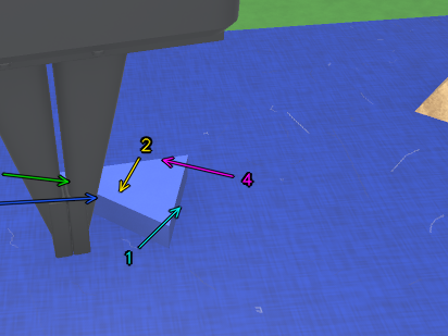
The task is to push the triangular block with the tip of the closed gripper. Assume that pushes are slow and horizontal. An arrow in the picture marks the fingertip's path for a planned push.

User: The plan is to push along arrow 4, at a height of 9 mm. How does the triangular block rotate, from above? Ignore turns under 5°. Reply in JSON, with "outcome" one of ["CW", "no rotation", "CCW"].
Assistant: {"outcome": "CCW"}
